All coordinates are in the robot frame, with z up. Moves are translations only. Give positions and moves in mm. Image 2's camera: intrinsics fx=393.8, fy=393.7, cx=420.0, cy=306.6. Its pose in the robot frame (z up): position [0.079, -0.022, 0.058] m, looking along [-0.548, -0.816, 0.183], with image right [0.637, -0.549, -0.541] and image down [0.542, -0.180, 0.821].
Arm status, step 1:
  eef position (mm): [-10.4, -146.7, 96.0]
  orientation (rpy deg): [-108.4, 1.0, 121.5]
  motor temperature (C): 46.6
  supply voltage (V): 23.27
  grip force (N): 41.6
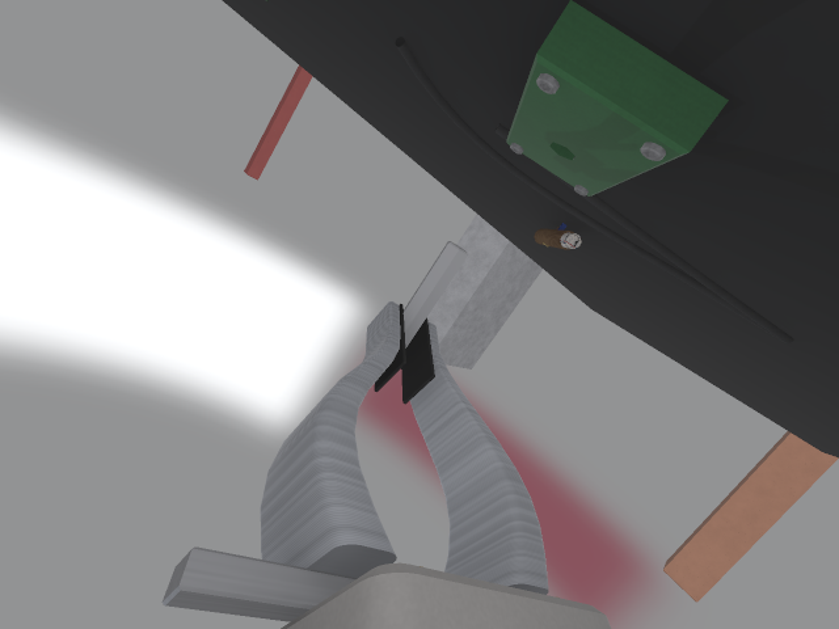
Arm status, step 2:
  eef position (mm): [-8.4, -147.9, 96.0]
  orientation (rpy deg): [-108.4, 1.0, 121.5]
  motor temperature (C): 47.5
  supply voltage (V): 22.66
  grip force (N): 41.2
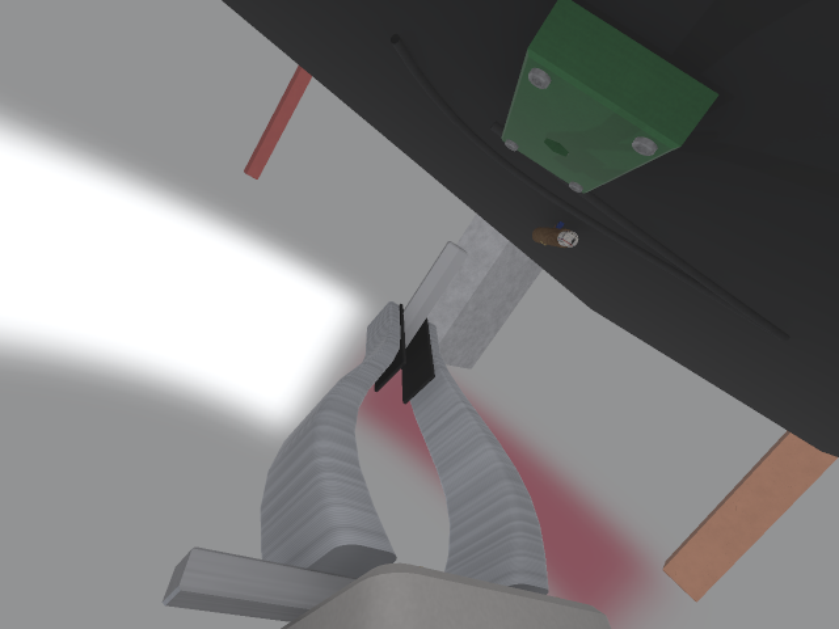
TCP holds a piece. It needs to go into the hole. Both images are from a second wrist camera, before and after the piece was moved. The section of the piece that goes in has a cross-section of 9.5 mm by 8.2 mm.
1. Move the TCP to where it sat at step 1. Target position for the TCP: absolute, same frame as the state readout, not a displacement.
[-10.4, -146.7, 96.0]
